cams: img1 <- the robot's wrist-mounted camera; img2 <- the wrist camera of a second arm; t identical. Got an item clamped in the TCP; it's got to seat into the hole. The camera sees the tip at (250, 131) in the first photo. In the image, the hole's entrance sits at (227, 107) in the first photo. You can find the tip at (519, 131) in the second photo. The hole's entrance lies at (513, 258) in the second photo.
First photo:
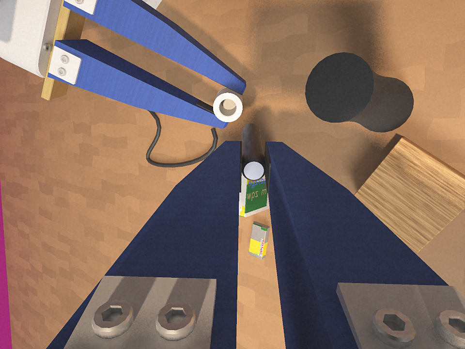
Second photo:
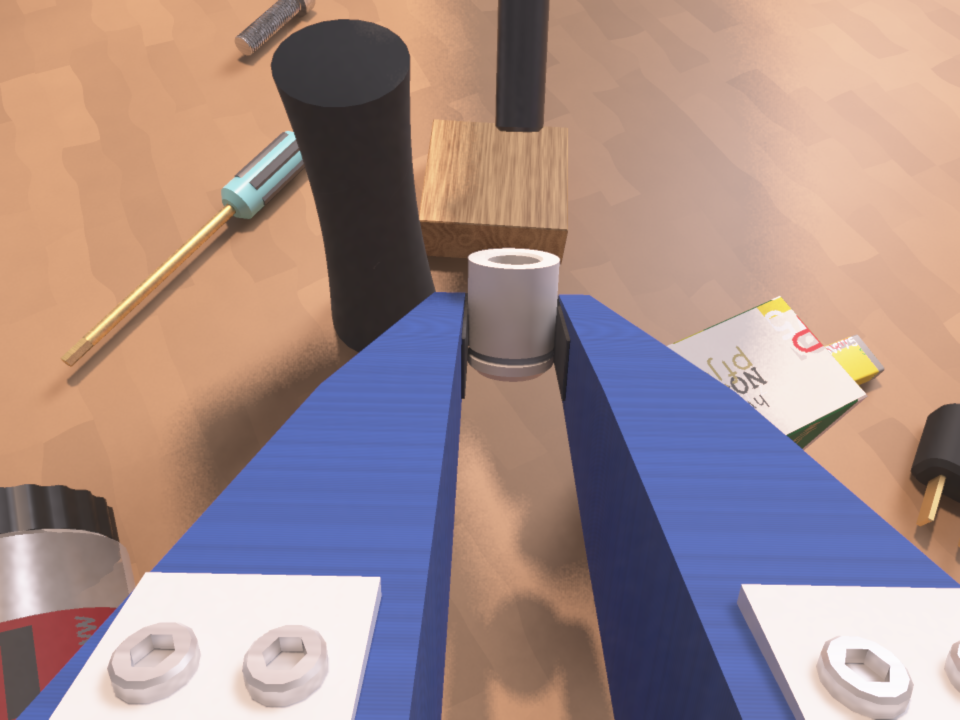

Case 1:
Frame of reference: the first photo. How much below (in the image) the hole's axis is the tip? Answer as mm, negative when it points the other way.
+7.7

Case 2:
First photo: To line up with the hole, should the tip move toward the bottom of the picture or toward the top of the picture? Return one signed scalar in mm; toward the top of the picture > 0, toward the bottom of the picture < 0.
+7.7

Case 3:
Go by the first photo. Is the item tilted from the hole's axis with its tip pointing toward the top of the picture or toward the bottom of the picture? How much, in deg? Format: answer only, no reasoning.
0°

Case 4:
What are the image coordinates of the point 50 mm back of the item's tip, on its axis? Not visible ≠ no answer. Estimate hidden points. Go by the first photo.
(253, 168)

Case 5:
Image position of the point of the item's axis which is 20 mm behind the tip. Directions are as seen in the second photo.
(522, 25)

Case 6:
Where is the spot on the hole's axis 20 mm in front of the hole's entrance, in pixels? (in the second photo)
(517, 154)

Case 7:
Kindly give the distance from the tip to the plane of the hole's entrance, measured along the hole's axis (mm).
23.5 mm

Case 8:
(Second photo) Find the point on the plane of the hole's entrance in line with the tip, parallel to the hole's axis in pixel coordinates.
(515, 242)

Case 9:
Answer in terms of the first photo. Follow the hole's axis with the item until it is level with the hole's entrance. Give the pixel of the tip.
(250, 120)

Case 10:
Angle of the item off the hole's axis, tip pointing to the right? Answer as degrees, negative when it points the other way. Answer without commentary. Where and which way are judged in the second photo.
0

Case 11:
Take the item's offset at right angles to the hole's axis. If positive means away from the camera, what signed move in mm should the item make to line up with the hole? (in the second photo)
-16.0 mm

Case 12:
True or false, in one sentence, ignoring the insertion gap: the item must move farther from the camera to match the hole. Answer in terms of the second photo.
False, it must not move farther from the camera.
